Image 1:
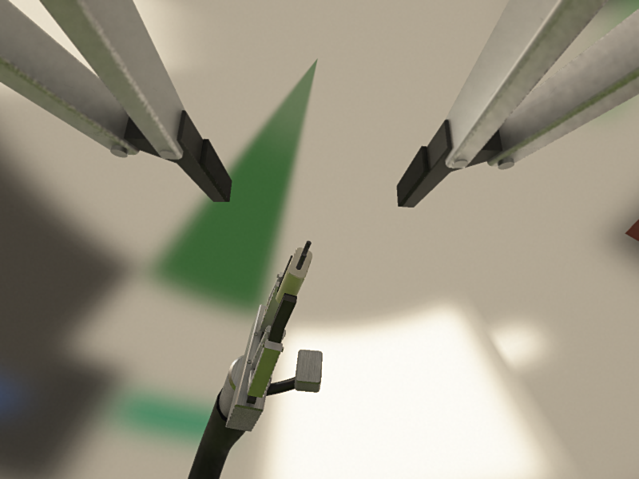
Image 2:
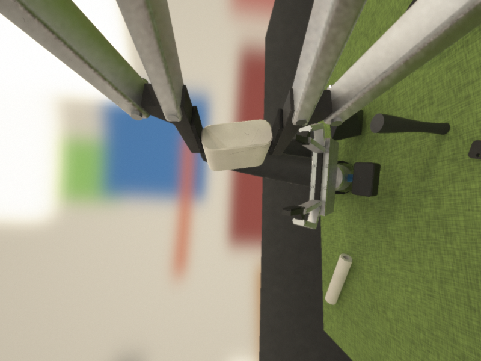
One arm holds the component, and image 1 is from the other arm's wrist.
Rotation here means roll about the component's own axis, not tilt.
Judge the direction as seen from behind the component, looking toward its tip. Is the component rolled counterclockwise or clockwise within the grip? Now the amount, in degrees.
Counterclockwise, 9°
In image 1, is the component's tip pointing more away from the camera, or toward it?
Toward
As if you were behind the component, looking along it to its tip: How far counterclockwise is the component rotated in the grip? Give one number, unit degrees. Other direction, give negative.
9
